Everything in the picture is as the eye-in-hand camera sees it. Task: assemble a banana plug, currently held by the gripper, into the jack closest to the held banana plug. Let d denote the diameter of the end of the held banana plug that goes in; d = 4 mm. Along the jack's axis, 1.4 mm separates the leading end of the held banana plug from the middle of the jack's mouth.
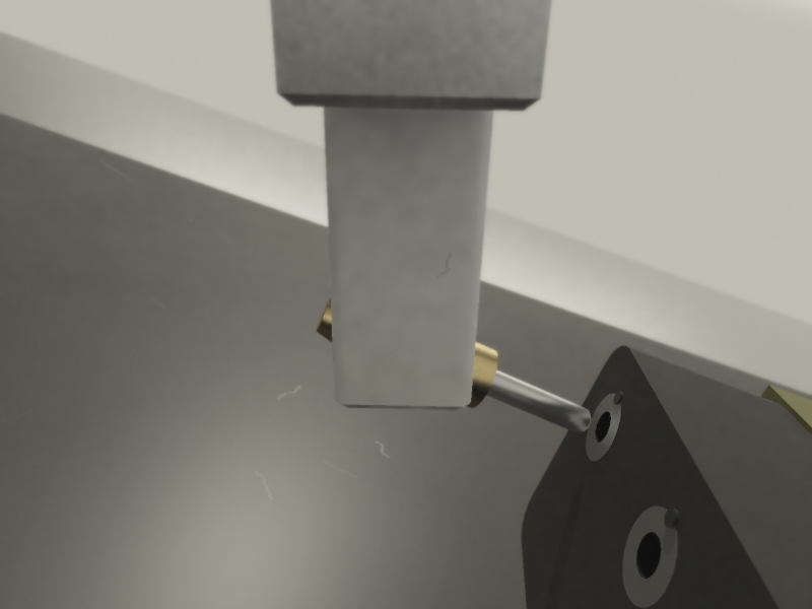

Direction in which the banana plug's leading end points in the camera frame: [0.90, 0.40, 0.17]
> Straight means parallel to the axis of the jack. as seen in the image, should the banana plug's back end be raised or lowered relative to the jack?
it should be lowered.
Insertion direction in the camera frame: [0.93, 0.36, -0.01]
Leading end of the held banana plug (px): (585, 422)
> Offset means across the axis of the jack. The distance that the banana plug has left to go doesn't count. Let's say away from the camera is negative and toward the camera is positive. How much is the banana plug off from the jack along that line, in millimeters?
-3.4 mm
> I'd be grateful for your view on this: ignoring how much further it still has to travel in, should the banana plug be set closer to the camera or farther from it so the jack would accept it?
closer
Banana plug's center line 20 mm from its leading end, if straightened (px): (463, 375)
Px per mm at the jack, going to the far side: 2.7
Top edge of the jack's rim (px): (608, 411)
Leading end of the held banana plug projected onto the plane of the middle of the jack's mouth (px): (593, 425)
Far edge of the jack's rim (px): (597, 424)
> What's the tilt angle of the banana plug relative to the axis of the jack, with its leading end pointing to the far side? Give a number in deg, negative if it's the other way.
10
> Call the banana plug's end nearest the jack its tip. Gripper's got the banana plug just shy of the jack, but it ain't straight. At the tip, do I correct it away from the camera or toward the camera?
Toward
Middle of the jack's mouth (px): (602, 426)
